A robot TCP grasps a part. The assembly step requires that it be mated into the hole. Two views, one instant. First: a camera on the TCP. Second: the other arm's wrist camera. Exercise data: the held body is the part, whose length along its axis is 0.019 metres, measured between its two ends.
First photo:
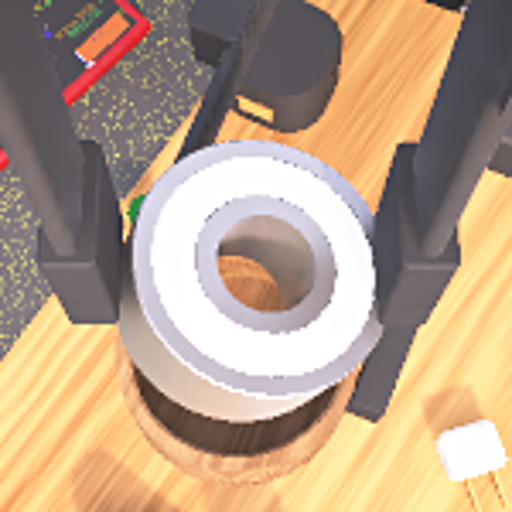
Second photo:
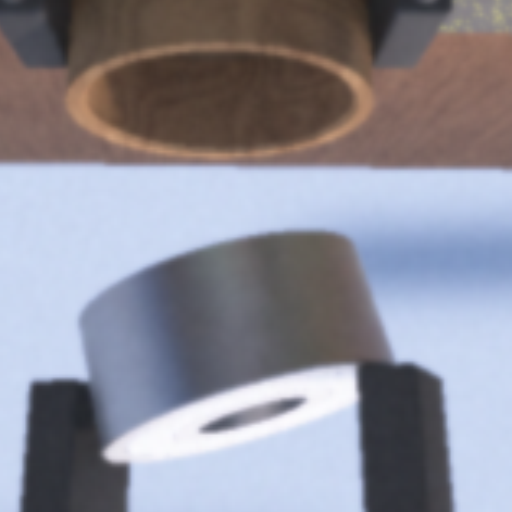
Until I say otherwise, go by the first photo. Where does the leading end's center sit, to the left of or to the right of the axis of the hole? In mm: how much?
0.0 mm
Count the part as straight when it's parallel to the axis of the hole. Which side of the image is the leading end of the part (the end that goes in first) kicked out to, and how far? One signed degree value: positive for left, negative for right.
16°
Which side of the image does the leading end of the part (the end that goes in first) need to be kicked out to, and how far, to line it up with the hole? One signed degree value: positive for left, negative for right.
-16°
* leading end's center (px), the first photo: [235, 299]
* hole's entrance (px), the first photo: [237, 346]
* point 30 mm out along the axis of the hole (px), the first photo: [235, 301]
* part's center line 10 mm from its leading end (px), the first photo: [251, 281]
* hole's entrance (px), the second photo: [219, 108]
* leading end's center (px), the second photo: [219, 290]
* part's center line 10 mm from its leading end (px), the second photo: [236, 353]
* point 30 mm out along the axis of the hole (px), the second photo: [219, 285]
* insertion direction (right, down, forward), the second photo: [0.00, -0.91, 0.41]
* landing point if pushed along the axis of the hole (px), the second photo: [219, 108]
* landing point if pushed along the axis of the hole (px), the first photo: [237, 346]
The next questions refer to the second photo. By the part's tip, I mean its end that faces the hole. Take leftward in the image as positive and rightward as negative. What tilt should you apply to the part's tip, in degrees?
-15°
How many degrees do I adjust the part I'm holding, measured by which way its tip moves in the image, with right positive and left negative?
15°
